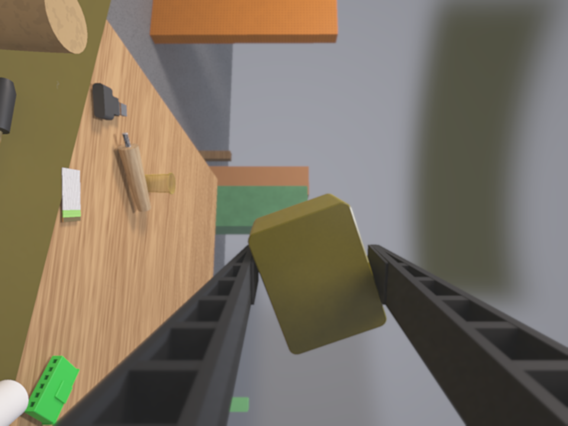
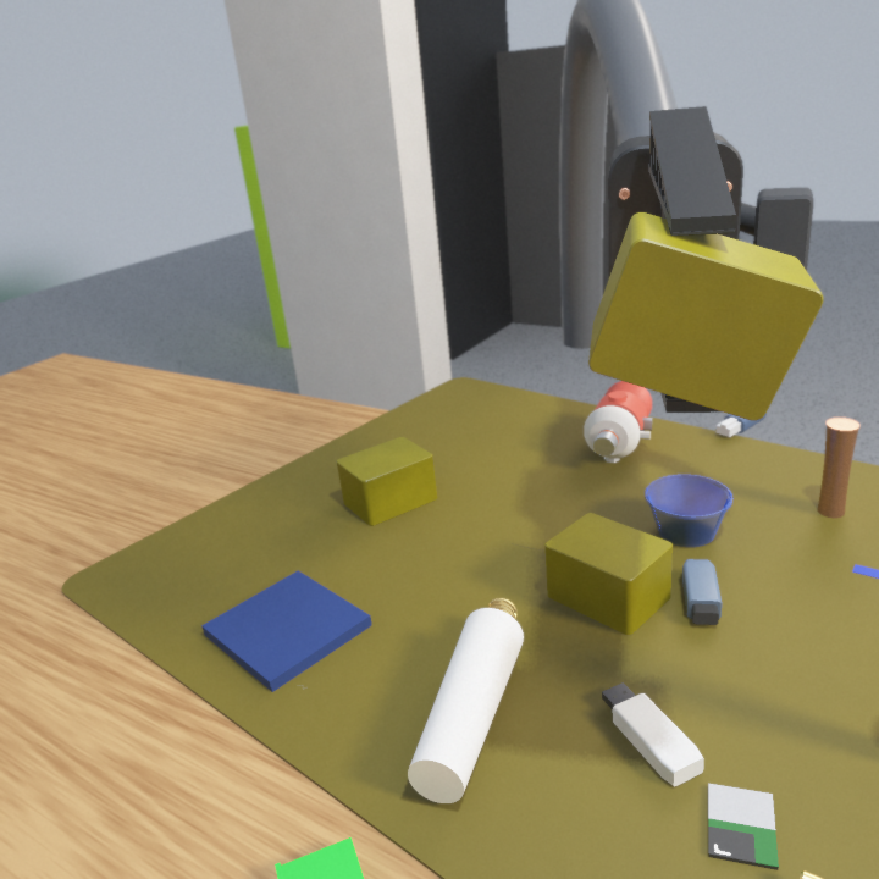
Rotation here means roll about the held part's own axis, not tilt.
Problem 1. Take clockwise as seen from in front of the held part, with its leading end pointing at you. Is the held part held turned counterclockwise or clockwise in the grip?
Clockwise

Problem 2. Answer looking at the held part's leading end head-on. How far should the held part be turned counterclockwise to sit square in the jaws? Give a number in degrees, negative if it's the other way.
20

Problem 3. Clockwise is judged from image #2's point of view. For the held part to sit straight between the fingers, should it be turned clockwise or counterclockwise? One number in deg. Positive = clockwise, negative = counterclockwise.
-20
